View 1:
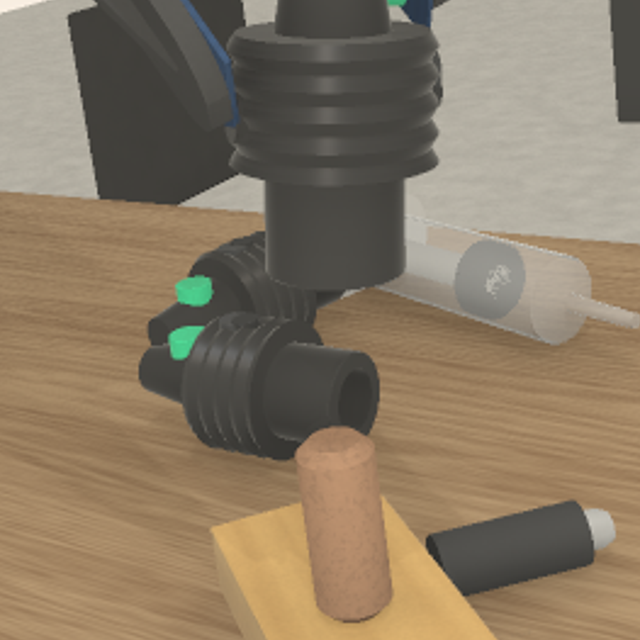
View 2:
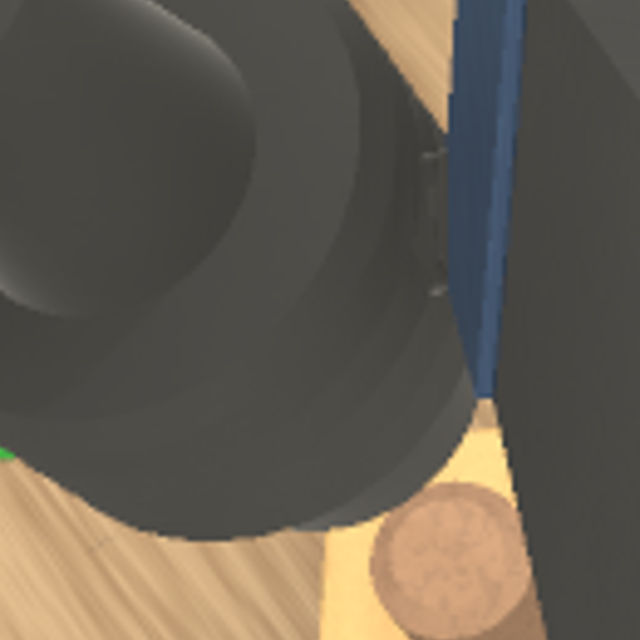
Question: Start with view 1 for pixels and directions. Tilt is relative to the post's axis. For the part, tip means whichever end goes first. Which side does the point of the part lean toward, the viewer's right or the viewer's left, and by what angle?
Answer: The viewer's left, 6°
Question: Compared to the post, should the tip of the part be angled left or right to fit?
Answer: Right.
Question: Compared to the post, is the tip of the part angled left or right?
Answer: Left.
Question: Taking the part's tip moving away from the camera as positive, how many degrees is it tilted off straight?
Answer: -2°
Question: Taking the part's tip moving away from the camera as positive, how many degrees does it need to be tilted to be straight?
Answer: 2°
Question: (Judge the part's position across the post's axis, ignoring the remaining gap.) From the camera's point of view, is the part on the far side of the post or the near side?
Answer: The near side
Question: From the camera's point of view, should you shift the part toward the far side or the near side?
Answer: The far side
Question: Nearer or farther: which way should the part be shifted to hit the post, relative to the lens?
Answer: Farther
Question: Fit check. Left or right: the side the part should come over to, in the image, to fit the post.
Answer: Left
